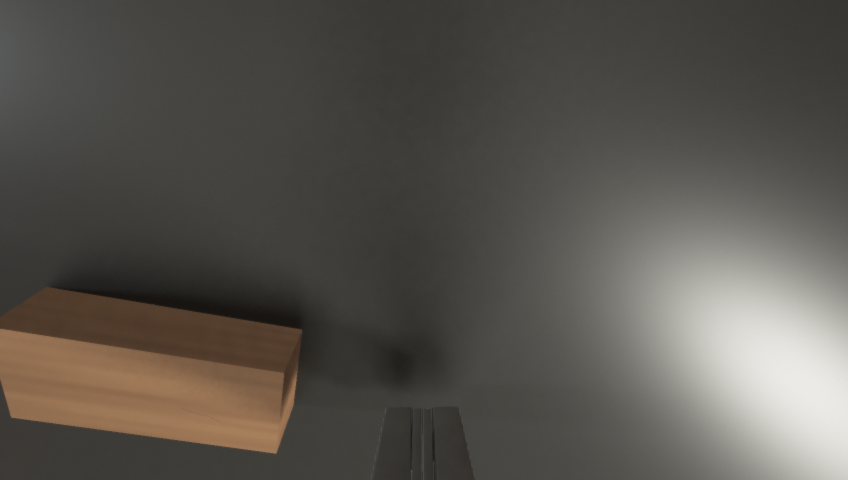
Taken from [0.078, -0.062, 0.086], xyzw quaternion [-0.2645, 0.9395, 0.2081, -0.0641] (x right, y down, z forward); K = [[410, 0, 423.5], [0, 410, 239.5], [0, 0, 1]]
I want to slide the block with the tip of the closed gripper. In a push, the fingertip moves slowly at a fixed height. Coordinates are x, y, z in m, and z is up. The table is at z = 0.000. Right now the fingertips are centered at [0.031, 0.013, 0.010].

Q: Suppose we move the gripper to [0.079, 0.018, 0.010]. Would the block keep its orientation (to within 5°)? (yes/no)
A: no

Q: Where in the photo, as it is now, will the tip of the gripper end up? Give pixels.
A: [240, 365]
